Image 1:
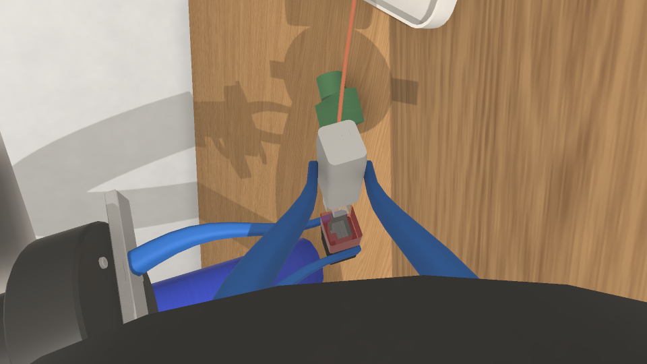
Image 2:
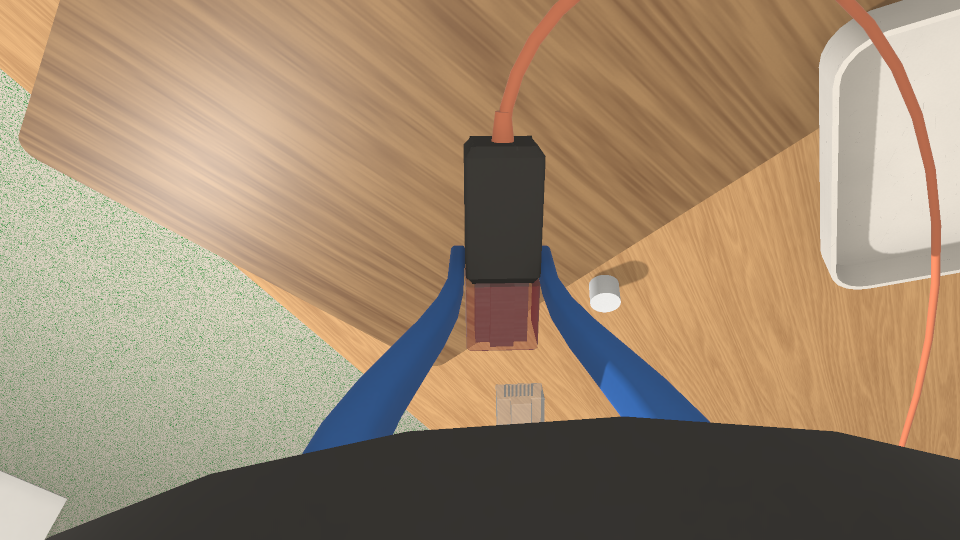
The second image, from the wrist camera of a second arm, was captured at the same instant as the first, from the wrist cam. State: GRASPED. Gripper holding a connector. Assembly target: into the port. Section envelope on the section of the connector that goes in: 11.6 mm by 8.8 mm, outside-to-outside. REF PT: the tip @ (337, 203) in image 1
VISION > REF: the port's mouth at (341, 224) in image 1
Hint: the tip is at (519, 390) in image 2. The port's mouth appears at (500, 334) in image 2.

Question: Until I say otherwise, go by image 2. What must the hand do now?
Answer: Shift the connector 5.0 mm left. Then guide it straight in.
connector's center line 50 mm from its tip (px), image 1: (341, 143)
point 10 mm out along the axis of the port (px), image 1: (341, 217)
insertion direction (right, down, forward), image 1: [0.01, 0.39, 0.92]
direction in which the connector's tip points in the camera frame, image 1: [0.00, 0.42, 0.91]
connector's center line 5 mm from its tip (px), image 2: (519, 407)
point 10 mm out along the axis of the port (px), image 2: (499, 370)
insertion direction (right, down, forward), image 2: [0.00, -0.92, -0.39]
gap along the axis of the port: 15.6 mm
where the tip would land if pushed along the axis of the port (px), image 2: (521, 335)
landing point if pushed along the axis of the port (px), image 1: (336, 215)
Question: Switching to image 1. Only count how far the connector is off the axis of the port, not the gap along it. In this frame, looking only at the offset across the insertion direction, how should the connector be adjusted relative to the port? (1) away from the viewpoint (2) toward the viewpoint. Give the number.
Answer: 2
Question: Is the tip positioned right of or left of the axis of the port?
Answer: left
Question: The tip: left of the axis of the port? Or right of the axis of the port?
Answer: left
